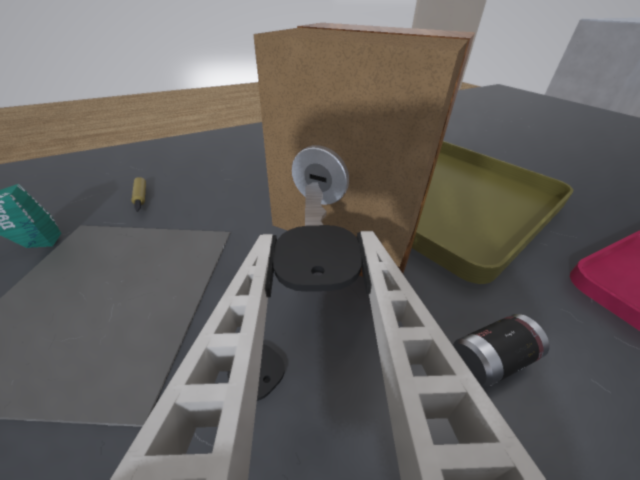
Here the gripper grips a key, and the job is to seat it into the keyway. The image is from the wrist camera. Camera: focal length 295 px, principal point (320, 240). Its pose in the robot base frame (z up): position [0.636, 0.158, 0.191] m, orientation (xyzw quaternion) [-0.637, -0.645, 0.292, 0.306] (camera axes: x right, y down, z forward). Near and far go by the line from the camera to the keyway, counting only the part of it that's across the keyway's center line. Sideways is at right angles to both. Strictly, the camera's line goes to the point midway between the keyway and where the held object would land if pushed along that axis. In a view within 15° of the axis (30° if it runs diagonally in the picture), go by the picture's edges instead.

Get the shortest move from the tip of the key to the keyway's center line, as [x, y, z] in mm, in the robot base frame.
[-0.9, -2.0, -0.9]
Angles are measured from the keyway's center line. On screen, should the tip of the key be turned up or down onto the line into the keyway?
down
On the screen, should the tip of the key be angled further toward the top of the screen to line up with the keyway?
No
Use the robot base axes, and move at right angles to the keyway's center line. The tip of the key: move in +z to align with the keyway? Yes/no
No
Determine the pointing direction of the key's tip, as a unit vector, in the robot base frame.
[-1.00, -0.03, 0.01]
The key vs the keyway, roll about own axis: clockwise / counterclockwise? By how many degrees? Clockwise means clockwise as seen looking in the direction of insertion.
2.1° counterclockwise
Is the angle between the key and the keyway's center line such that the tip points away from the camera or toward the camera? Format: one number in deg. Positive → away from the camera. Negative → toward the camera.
+17.2
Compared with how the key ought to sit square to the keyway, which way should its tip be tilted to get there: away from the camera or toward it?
Toward it
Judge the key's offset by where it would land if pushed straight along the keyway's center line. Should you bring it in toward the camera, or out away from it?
Out away from it
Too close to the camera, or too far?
Too close.
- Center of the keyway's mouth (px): (317, 178)
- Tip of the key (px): (315, 184)
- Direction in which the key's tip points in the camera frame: [-0.03, -0.65, 0.76]
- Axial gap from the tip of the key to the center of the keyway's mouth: 7 mm
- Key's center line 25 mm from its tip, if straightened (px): (285, 213)
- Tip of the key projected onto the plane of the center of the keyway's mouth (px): (322, 177)
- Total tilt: 27.3°
